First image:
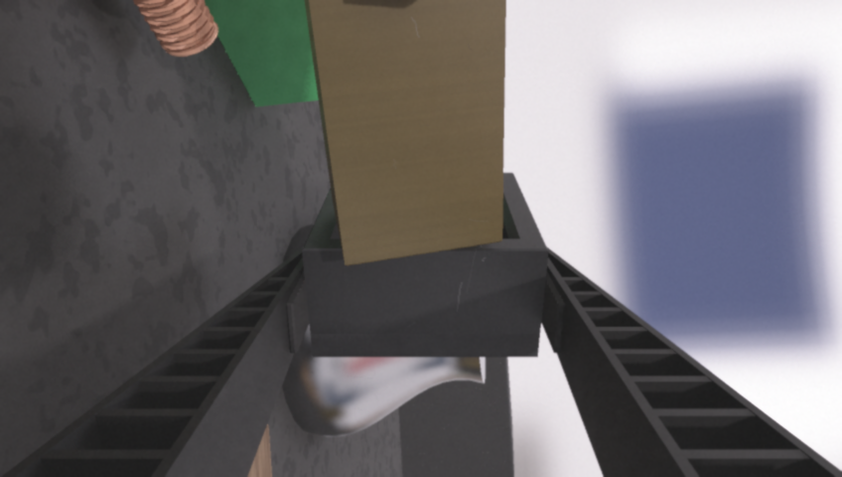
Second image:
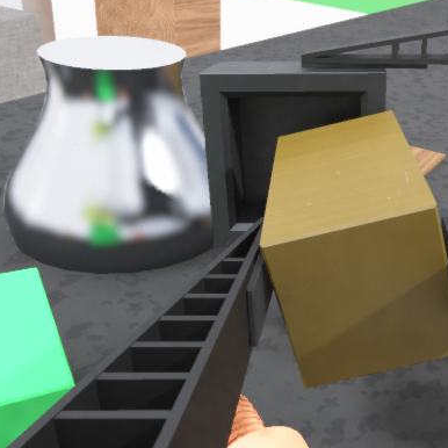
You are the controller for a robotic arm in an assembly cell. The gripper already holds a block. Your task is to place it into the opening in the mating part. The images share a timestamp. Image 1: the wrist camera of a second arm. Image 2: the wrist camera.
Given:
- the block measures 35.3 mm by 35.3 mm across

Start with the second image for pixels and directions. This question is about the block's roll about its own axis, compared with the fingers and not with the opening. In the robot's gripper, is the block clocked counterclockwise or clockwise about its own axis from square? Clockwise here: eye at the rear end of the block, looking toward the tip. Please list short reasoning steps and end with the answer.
Across its tip, its midline runs from (295, 189) to (401, 164)
Square in the fingers, that would run from (293, 178) to (402, 175)
So it's rolled about 12° counterclockwise
Final answer: Counterclockwise
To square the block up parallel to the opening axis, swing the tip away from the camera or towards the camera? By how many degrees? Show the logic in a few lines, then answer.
If it were straight, the block would be seen about 16° from end-on
It's seen about 19° from end-on
Its rear end leans 19 - 16 = 3° away from the camera, so its tip points towards the camera
Final answer: 3° away
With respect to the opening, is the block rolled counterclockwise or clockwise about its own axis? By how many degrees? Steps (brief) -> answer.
Across its tip, its midline runs from (295, 189) to (401, 164)
Matched to the opening, that would run from (293, 178) to (402, 175)
So it's rolled about 13° counterclockwise
Final answer: 13° counterclockwise
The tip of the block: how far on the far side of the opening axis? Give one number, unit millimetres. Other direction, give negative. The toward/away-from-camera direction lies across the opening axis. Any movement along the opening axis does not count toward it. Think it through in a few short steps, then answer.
The second image: tip at (347, 176), opening at (295, 163)
The first image: tip at (410, 220), opening at (425, 204)
Let g be the gap along the axis, d the offset away from the second image's camera, and s the offset to the right in the second image
s ≈ 16.8 mm
In the second image it looks -1.6 mm out along the axis: 0.27 g + 0.95 d - 0.14 s = -1.6
In the first image it looks -3.9 mm out along the axis: 0.93 g + 0.08 d - 0.35 s = -3.9
Solving: g = 2.1 mm, d = 0.2 mm
Final answer: 0.2
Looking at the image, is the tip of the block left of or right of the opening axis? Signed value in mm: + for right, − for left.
16.8
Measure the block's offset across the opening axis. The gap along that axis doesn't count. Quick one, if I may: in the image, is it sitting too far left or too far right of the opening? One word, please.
right
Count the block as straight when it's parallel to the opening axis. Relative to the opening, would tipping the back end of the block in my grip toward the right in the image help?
No
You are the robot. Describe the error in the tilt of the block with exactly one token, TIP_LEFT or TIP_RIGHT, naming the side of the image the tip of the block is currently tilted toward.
TIP_LEFT
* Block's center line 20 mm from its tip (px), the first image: (404, 142)
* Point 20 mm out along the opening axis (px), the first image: (425, 132)
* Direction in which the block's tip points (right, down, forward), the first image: [0.05, 0.88, 0.47]
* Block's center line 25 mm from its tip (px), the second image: (352, 205)
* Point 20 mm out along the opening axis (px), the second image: (289, 181)
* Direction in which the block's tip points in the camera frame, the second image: [-0.06, -0.39, 0.92]
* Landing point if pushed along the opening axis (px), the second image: (348, 175)
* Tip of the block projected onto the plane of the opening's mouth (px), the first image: (410, 228)
